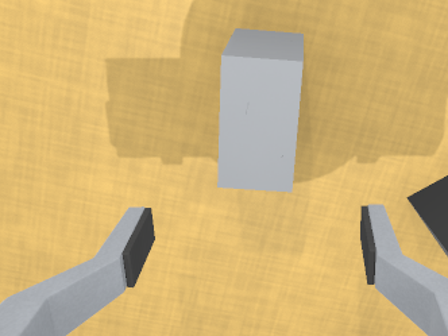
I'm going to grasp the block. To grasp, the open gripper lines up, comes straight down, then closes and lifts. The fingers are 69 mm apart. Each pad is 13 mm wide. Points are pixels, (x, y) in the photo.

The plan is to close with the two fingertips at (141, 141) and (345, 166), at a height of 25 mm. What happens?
It's held firmly, and lifts cleanly.
